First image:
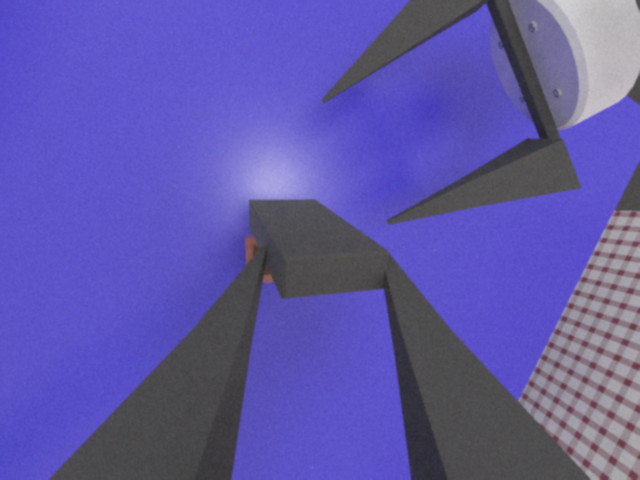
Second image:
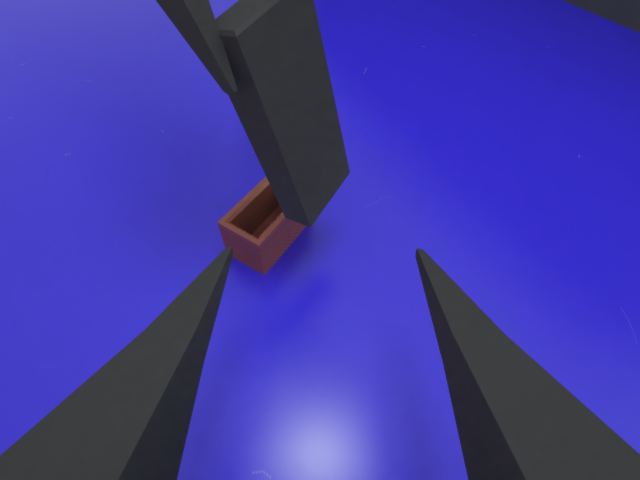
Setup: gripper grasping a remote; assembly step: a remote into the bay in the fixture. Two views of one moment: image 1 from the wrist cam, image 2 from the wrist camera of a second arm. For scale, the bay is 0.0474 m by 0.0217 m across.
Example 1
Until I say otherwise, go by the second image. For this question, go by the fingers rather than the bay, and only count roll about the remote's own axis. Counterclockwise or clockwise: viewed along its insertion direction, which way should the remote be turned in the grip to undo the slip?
It should be turned counterclockwise in the grip.
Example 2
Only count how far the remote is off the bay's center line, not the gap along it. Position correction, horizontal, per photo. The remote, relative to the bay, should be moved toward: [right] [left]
Left
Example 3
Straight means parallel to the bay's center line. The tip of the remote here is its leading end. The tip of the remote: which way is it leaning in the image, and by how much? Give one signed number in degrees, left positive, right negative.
-14°
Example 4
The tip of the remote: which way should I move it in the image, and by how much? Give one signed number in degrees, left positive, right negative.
14°
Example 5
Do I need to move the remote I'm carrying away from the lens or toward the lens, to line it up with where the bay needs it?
I need to move it away from the lens.
